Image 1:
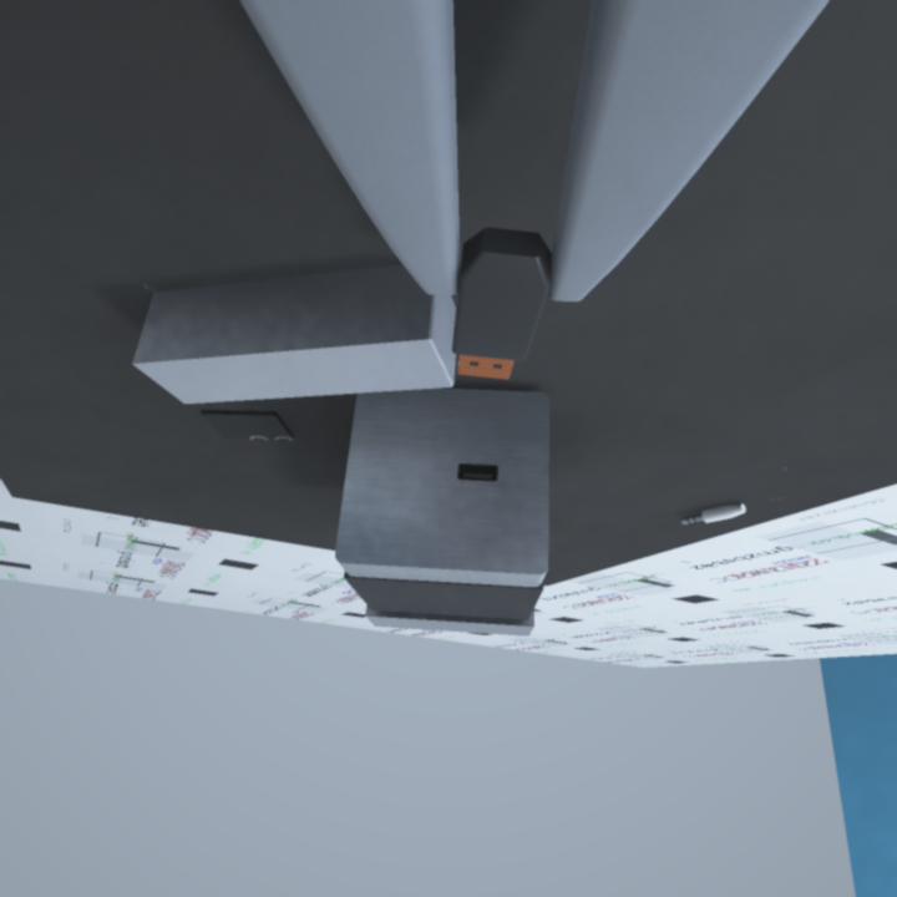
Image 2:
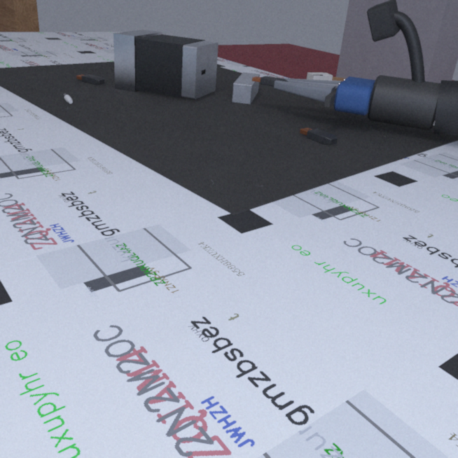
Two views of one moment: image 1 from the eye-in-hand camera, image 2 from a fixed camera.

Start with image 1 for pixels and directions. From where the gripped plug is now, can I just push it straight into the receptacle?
Not yet. Swing the gripped plug's rear end 5° to the left, pivoting on its leading end. Shift the gripped plug 1.1 mm to the left and 1.6 mm further from the camera. Then guide it straight in.
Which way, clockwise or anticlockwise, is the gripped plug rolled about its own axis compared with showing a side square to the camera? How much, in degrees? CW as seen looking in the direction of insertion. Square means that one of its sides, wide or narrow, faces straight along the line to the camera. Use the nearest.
anticlockwise, 7°
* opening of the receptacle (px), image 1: (477, 472)
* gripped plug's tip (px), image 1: (483, 368)
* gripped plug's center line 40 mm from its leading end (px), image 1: (508, 257)
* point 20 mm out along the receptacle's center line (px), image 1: (478, 448)
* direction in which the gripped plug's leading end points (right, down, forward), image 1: [-0.06, 0.37, 0.93]
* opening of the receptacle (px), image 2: (203, 72)
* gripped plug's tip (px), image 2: (253, 78)
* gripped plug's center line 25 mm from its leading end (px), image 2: (272, 81)
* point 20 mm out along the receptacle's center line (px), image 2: (217, 74)
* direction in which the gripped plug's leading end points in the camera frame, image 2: [-0.89, -0.26, 0.38]
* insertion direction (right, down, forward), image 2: [-0.92, -0.24, 0.30]
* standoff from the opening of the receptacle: 70.5 mm
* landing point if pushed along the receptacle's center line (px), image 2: (203, 70)
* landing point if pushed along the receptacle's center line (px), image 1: (480, 477)
